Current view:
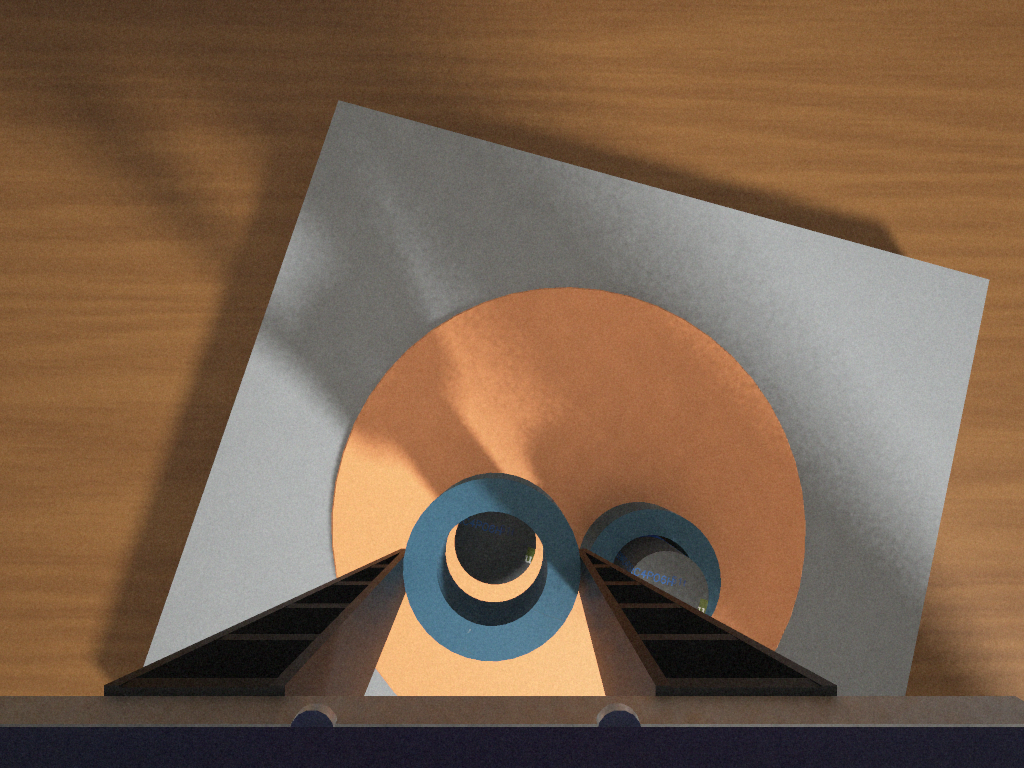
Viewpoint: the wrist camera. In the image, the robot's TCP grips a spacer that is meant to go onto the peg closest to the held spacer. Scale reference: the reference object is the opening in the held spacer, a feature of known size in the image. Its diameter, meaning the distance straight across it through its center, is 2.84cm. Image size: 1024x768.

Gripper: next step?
It's lined up and straight, so slide it straight on.
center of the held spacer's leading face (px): x=494, y=551
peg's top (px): x=495, y=542
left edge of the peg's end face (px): x=454, y=542
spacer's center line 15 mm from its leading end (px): x=492, y=565
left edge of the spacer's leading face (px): x=416, y=551
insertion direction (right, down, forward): [0.00, 0.10, 1.00]
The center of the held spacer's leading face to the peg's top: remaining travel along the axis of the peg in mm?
Can't tell exactly when looking along the axis: roughly 0 to 10 mm. A side view would settle it.
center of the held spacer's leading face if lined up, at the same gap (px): x=494, y=547
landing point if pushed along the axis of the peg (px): x=495, y=545
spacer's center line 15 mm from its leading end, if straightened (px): x=492, y=565
